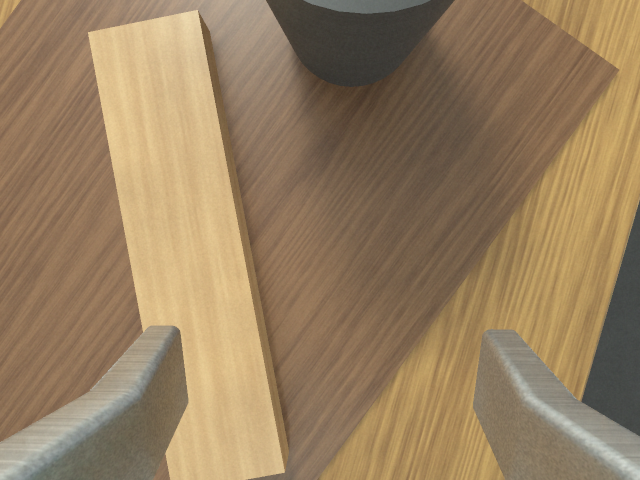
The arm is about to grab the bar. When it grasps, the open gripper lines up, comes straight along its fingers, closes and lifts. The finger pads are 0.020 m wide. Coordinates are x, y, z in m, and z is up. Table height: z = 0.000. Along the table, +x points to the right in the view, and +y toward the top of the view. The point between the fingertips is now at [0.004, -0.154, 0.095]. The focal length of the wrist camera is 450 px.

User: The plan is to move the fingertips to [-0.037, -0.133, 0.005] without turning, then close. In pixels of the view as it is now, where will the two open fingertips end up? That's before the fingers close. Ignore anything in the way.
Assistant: [158, 256] and [306, 257]

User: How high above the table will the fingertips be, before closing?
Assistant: 0.005 m

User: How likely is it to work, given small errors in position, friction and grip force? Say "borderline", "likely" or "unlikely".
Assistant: unlikely

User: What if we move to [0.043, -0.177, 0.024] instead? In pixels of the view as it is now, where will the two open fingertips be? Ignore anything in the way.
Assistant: [353, 377] and [523, 380]

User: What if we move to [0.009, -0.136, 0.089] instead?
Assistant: [218, 277] and [491, 279]

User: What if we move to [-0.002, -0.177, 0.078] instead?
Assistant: [184, 439] and [433, 443]

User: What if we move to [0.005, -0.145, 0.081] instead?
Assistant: [208, 312] and [462, 314]

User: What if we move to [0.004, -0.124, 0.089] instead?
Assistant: [194, 227] and [466, 228]
